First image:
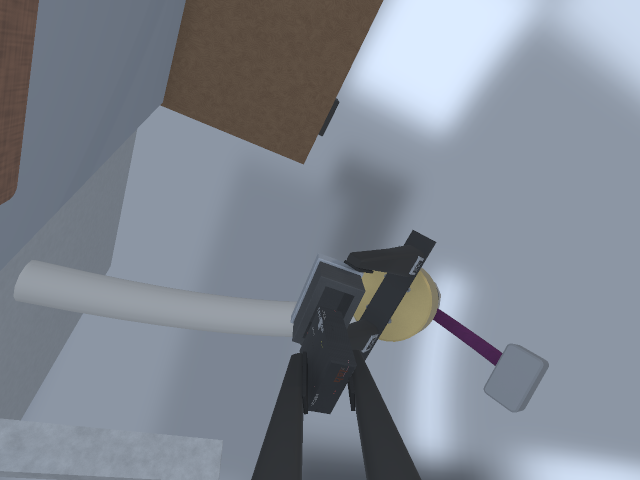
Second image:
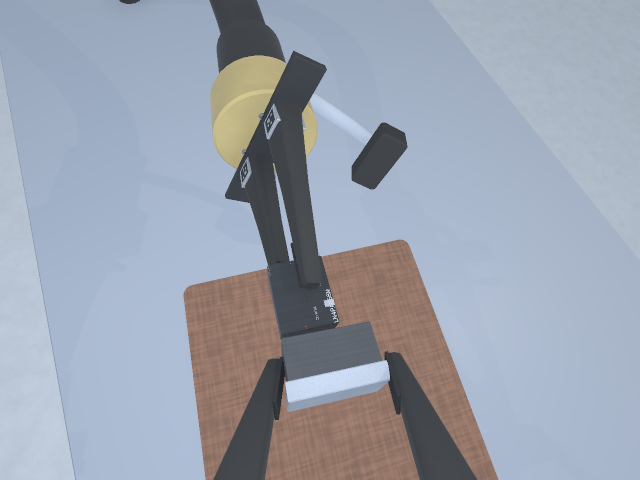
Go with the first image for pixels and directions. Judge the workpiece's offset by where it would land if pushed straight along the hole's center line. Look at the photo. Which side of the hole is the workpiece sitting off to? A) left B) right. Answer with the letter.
A
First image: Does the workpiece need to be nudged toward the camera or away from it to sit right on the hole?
Toward it
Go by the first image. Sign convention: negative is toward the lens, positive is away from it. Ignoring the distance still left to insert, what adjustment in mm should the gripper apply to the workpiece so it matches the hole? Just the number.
-4.6
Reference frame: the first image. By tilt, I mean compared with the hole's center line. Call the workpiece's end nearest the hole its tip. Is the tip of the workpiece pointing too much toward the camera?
Yes
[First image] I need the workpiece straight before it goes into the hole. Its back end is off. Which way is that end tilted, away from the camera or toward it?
Away from the camera.
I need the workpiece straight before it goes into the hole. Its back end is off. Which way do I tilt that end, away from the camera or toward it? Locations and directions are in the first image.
Toward the camera.
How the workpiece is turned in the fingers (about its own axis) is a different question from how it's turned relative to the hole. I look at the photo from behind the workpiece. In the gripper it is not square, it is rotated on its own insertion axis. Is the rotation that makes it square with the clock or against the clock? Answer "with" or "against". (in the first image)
against
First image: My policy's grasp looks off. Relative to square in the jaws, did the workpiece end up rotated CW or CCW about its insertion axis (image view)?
CW
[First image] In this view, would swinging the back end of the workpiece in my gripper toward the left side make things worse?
No
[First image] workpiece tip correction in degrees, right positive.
5
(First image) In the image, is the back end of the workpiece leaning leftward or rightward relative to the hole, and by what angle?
Rightward, 5°
